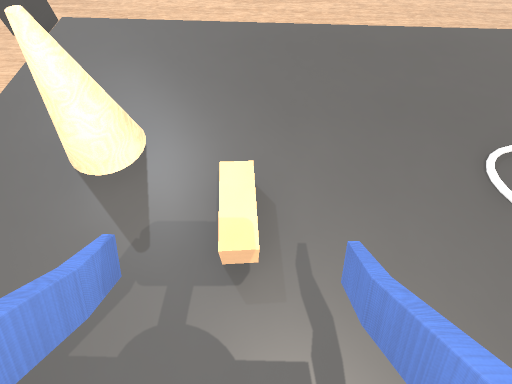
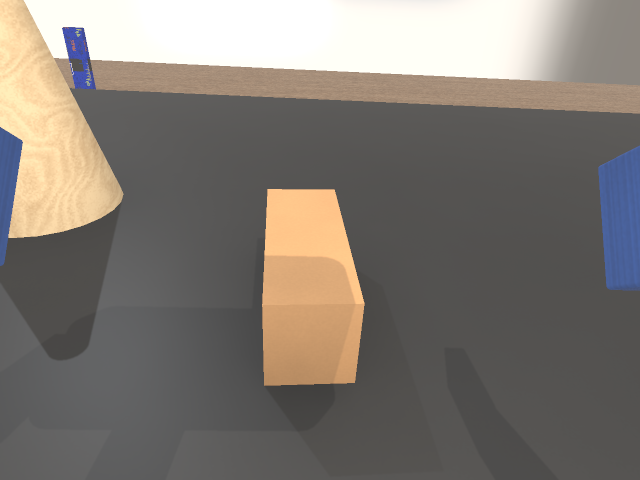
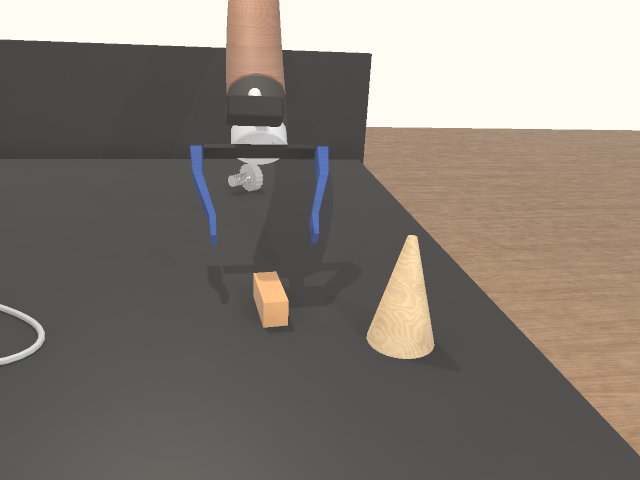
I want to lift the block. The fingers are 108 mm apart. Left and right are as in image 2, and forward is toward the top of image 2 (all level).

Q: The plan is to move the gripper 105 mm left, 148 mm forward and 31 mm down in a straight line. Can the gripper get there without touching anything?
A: No.
